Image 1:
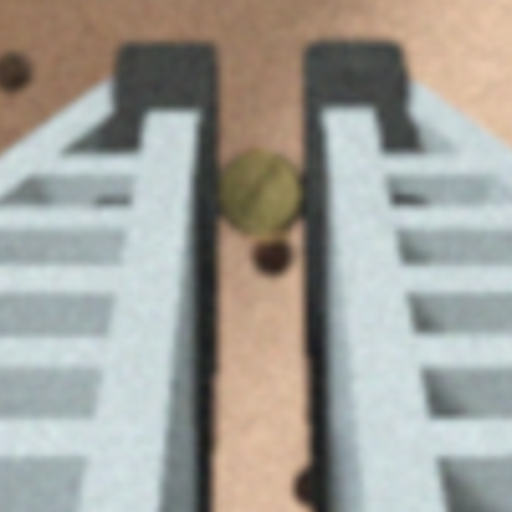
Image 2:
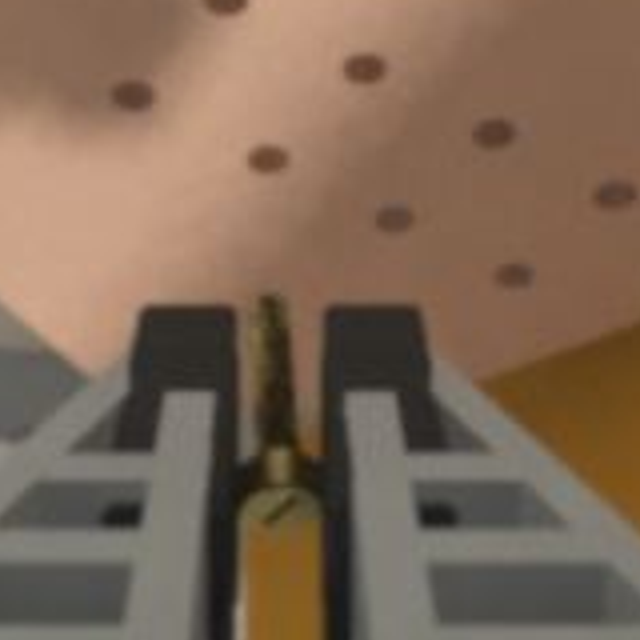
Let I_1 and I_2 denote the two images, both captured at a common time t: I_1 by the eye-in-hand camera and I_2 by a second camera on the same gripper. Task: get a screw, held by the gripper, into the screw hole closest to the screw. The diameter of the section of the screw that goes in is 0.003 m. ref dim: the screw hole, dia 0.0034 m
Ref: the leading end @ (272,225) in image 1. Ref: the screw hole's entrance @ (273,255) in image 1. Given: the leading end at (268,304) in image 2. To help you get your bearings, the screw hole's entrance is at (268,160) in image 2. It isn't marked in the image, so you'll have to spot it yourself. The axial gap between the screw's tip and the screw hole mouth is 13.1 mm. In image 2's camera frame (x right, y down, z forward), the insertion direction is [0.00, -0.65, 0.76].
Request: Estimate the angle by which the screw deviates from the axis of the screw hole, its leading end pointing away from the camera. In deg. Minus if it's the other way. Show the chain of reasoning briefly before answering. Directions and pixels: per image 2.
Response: If it were straight, the screw would be seen about 53° from end-on
It's seen about 53° from end-on
Its rear end leans 53 - 53 = 0°
Final answer: 0
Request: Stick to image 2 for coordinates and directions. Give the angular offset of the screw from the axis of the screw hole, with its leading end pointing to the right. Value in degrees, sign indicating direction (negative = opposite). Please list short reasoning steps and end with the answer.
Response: Leading end at (268,304)
10 mm back along its center line: (276,425)
If it were straight, that would be at (268,425)
The difference has a component of 8.1 px to the right
At about 14.8 px/mm, that's 8.1 / 14.8 = 0.5 mm
Its rear end leans asin(0.5 / 10) = 3° that way, so its leading end points to the left
Final answer: -3
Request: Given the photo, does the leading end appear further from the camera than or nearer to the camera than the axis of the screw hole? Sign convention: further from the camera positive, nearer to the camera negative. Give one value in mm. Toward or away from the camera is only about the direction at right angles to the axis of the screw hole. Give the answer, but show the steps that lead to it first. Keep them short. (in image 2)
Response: Leading end at (268,304), screw hole at (268,160)
Gap along the axis ≈ 13.1 mm
Pushed straight in, it lands at (269,165)
Its miss has a component of 5.2 px further from the camera
Scale that way ≈ 8.67 px/mm
Offset = 5.2 / 8.67 = 0.6 mm
Final answer: 0.6
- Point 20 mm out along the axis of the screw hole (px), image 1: (274,220)
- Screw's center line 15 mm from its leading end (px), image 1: (260,195)
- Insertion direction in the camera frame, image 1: [0.00, 0.25, 0.97]
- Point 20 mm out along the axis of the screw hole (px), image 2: (266,381)
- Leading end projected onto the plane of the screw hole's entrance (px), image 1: (271,247)
